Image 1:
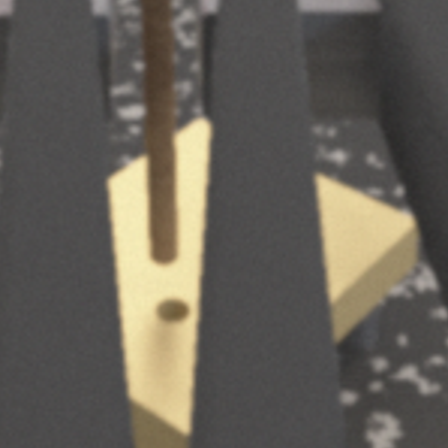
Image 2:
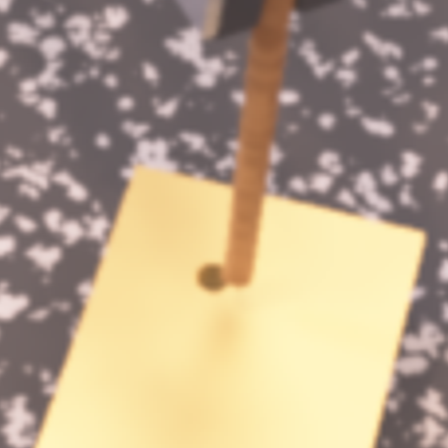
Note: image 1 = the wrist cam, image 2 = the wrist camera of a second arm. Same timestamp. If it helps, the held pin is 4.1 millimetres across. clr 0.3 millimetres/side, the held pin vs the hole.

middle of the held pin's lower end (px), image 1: (164, 257)
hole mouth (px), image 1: (172, 310)
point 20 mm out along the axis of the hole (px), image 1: (175, 174)
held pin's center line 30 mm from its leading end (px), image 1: (158, 62)
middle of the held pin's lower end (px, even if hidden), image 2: (237, 278)
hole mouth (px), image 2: (213, 277)
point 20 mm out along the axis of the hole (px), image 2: (224, 187)
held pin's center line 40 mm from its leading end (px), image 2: (266, 55)
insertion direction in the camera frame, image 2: [0.00, 0.50, 0.86]
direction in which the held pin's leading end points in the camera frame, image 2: [-0.01, 0.57, 0.82]
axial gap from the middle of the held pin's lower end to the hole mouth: 4.8 mm
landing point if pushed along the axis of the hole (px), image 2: (234, 298)
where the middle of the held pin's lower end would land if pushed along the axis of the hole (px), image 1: (163, 289)
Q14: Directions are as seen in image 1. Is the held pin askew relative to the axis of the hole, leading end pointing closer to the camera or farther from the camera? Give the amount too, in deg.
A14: farther, 4 deg
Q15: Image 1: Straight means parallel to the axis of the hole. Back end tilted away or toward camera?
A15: toward
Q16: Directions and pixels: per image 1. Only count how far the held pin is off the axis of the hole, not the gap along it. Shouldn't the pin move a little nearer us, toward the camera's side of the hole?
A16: Yes
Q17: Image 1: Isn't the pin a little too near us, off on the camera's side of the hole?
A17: No
